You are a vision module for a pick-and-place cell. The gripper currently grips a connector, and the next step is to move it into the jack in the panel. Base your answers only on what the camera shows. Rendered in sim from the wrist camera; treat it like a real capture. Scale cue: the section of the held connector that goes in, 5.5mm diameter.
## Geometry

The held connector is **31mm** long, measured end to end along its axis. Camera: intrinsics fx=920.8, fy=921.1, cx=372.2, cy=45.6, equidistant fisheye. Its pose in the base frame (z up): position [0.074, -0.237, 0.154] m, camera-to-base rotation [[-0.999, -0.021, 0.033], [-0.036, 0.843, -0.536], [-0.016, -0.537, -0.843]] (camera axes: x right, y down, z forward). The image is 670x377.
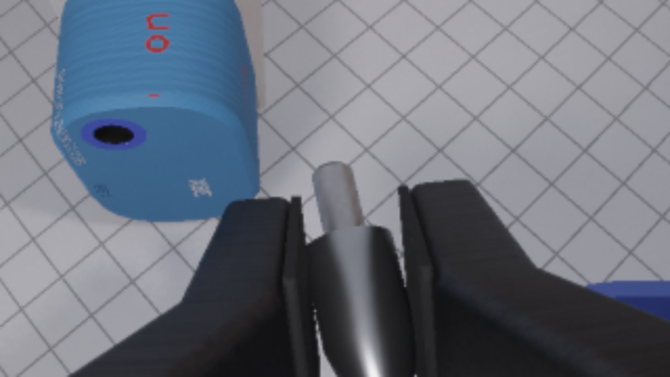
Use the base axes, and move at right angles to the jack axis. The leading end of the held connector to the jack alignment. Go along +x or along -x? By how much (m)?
+x, 0.0314 m
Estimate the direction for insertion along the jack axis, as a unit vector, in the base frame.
[0.14, -0.99, 0.00]
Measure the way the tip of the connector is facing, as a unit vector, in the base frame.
[0.25, -0.97, 0.00]
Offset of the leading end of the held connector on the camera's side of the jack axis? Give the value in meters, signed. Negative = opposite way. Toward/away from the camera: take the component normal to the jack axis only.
0.0118
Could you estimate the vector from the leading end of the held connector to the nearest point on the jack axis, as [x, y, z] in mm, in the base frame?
[31.4, 4.3, -7.0]
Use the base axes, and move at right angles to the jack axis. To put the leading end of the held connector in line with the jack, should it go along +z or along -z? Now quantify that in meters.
-z, 0.0070 m
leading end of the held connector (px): [330, 168]
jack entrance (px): [113, 134]
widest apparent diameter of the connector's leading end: 29 px
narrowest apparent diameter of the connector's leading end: 12 px
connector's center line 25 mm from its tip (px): [371, 348]
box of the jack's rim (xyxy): [92, 124, 134, 144]
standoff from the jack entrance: 0.0116 m
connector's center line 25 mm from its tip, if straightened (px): [347, 352]
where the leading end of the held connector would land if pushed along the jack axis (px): [324, 92]
